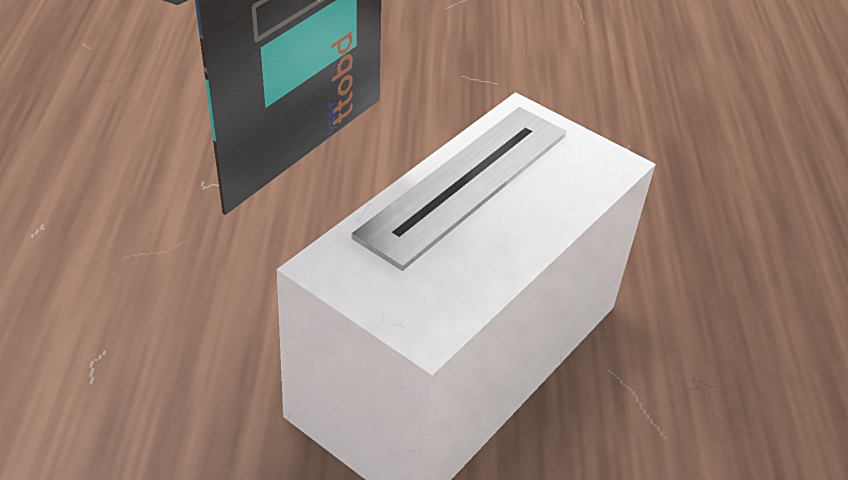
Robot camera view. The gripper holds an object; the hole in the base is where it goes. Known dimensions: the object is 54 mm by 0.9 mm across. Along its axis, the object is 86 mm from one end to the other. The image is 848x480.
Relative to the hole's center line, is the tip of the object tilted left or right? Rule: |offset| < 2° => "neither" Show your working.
Tip at [306, 153]
30 mm back along its center line: [301, 45]
If it were straight, that would be at [304, 44]
The difference has a component of 3.3 px left
At about 4.71 px/mm, that's 3.3 / 4.71 = 0.7 mm
Its top leans asin(0.7 / 30) = 1° that way, so its tip points right
=> neither

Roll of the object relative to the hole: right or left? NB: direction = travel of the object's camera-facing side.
Right

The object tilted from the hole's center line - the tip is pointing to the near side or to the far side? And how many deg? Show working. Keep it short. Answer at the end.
Tip at [306, 153]
30 mm back along its center line: [301, 45]
If it were straight, that would be at [304, 44]
The difference has a component of 1.0 px to the near side
At about 2.65 px/mm, that's 1.0 / 2.65 = 0.4 mm
Its top leans asin(0.4 / 30) = 1° that way, so its tip points to the far side
=> 1° to the far side

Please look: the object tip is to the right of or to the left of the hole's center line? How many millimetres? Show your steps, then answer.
Tip at [306, 153], hole at [466, 178]
Gap along the axis ≈ 13.1 mm
Pushed straight in, it lands at [306, 195]
Its miss has a component of 158.3 px left
Scale that way ≈ 4.05 px/mm
Offset = 158.3 / 4.05 = 39.1 mm
=> 39.1 mm left

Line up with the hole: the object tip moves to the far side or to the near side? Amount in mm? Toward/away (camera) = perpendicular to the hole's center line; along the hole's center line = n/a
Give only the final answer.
9.9 mm to the far side

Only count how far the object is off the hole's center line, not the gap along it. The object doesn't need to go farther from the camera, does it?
Yes, it does.

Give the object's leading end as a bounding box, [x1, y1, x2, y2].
[227, 101, 376, 212]

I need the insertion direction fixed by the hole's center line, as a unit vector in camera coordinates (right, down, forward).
[-0.07, 0.72, 0.69]
